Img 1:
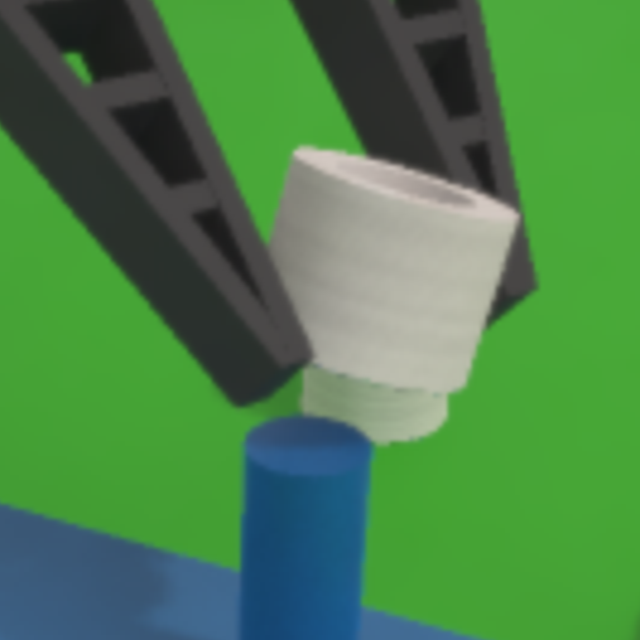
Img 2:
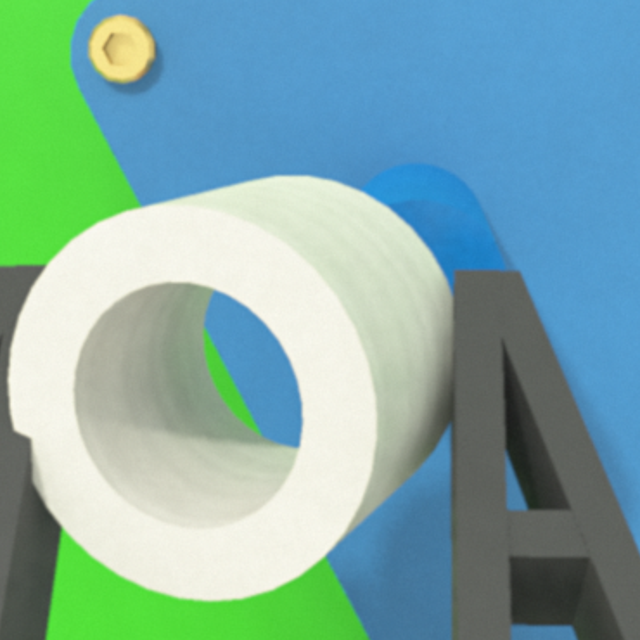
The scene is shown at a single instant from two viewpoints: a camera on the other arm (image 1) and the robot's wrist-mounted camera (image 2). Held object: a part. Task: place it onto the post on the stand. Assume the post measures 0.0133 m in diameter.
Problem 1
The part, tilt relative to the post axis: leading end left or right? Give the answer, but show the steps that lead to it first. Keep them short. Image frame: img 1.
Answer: Leading end at [355, 353]
10 mm back along its center line: [383, 260]
If it were straight, that would be at [361, 262]
The difference has a component of 22.2 px right
At about 9.84 px/mm, that's 22.2 / 9.84 = 2.3 mm
Its tail end leans asin(2.3 / 10) = 13° that way, so its leading end points left
=> Left

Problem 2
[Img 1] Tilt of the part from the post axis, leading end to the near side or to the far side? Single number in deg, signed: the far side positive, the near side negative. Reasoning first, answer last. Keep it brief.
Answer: If it were straight, the part would be seen about 65° from end-on
It's seen about 78° from end-on
Its tail end leans 78 - 65 = 13° to the far side, so its leading end points to the near side
=> -13

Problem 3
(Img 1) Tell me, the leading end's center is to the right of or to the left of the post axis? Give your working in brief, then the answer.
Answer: Leading end at [355, 353], post at [308, 444]
Gap along the axis ≈ 7.0 mm
Pushed straight on, it lands at [351, 414]
Its miss has a component of 41.6 px right
Scale that way ≈ 9.58 px/mm
Offset = 41.6 / 9.58 = 4.3 mm
=> Right

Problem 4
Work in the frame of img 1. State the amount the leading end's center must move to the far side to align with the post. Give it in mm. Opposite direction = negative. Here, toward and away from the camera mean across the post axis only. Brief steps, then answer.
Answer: Leading end at [355, 353], post at [308, 444]
Gap along the axis ≈ 7.0 mm
Pushed straight on, it lands at [351, 414]
Its miss has a component of 33.1 px to the far side
Scale that way ≈ 4.45 px/mm
Offset = 33.1 / 4.45 = 7.4 mm
=> -7.4
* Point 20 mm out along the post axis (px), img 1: [317, 261]
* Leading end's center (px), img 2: [300, 345]
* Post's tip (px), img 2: [417, 289]
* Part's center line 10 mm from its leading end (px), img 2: [241, 376]
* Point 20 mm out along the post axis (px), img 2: [419, 344]
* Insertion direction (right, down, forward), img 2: [0.01, -0.17, 0.99]
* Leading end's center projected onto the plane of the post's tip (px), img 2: [307, 326]

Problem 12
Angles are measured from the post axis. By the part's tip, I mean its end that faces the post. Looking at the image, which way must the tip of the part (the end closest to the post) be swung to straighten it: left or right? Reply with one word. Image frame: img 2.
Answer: left

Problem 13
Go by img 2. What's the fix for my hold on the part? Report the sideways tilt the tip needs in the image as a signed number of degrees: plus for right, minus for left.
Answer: -18°
